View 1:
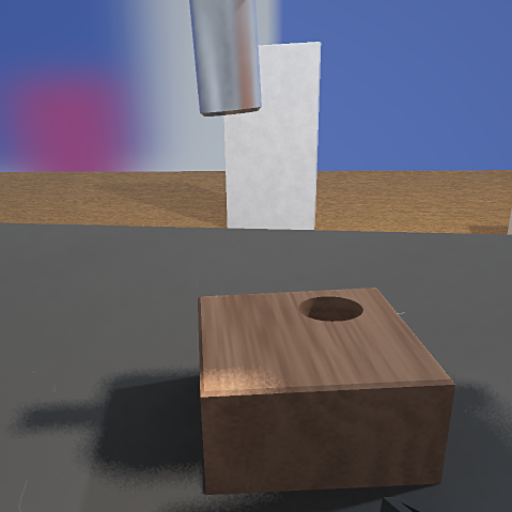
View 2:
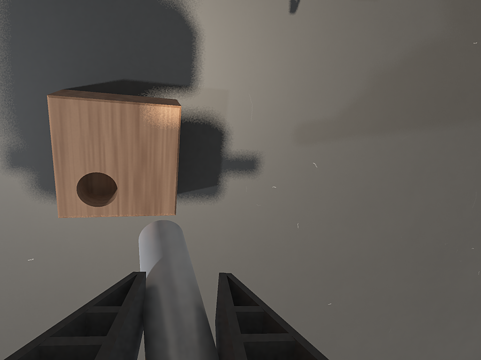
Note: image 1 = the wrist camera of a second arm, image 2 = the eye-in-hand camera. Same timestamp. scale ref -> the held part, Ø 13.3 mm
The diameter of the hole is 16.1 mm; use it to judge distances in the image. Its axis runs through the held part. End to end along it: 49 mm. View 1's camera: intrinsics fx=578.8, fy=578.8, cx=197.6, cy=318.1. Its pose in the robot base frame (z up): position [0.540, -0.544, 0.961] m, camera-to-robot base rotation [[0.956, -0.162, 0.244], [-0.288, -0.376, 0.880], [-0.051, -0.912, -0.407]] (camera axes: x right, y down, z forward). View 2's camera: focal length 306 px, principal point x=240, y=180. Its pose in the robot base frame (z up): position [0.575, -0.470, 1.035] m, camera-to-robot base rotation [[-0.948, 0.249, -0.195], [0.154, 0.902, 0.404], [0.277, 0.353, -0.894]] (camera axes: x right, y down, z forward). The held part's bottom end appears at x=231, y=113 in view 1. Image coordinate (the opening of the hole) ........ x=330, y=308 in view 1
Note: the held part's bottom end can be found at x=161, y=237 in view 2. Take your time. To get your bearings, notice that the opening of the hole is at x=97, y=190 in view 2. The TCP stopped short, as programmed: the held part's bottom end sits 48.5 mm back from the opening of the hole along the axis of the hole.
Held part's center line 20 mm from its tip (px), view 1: x=223, y=8
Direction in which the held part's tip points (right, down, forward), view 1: [0.10, 0.93, 0.36]
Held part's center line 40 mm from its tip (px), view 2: x=181, y=352
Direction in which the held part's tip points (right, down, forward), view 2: [-0.32, -0.40, 0.86]
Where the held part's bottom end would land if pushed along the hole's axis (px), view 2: x=156, y=181
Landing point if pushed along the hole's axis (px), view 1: x=236, y=320

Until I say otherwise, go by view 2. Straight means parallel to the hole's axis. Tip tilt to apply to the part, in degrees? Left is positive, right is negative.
-3°

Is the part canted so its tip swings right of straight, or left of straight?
Left

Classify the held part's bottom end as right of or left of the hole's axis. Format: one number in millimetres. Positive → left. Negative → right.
-23

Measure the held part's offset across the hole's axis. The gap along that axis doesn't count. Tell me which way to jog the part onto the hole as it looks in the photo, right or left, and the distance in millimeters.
Left, 23 millimeters

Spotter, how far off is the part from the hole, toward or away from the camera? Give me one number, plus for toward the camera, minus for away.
+7 mm

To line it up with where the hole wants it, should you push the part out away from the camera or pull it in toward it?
Push out

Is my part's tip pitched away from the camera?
No.

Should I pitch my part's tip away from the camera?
Yes.
